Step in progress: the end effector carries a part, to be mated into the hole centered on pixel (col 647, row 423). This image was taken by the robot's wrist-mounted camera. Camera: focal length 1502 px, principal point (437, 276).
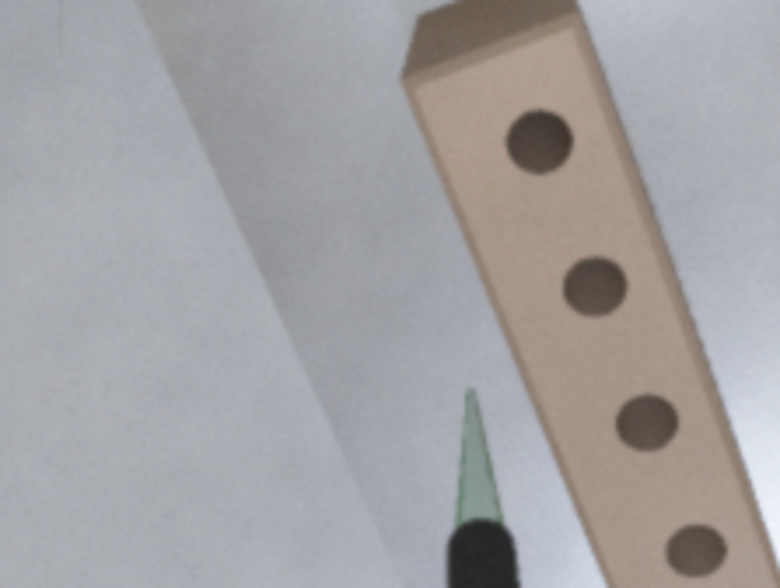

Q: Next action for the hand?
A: Swing the part's back end 3° to the left and 2° away from the viewer, pivoting on its leading end. Shift the part 27.9 mm to the right and 8.4 mm away from the viewer. Then push it straight in.
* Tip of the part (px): (470, 391)
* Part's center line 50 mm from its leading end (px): (480, 532)
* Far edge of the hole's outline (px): (649, 451)
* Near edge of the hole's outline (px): (645, 394)
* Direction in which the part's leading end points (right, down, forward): [0.00, -0.29, 0.96]
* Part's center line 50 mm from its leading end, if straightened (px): (464, 546)
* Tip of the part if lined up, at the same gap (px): (647, 423)
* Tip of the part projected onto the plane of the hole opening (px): (470, 390)
